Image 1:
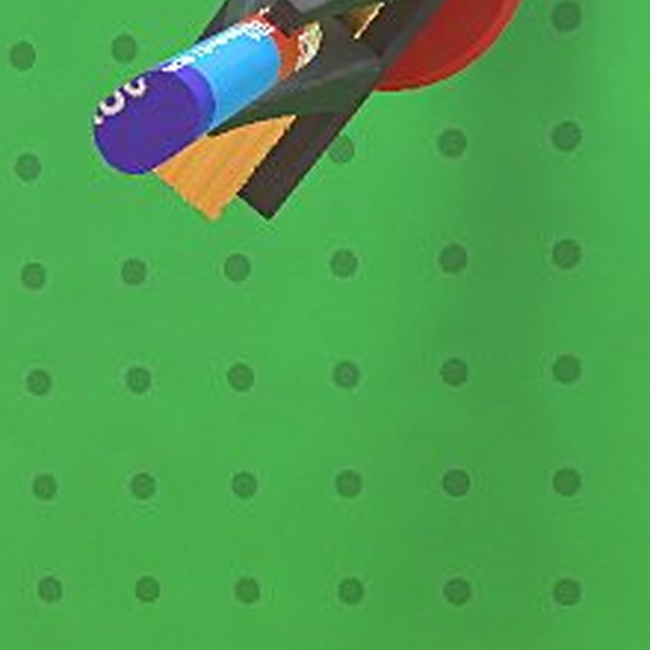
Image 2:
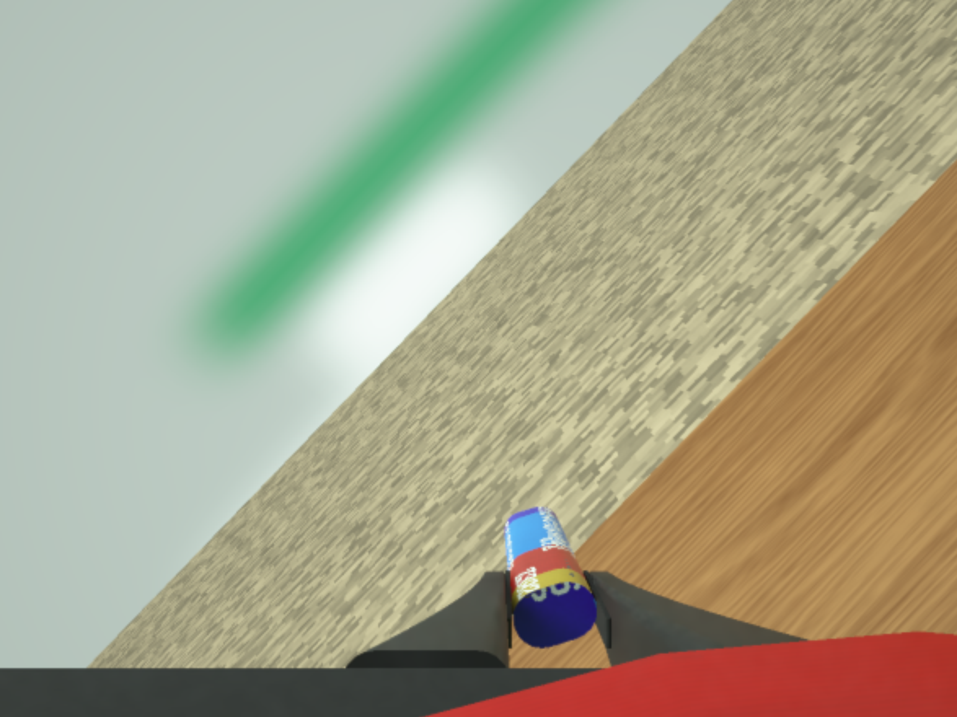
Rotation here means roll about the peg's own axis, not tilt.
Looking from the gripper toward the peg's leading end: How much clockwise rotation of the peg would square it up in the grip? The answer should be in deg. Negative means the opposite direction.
17
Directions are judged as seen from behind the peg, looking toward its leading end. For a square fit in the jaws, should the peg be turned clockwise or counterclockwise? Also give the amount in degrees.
Clockwise, 17°
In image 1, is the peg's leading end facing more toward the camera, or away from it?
Toward
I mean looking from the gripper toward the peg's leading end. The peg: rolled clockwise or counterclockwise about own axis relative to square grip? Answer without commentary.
Counterclockwise
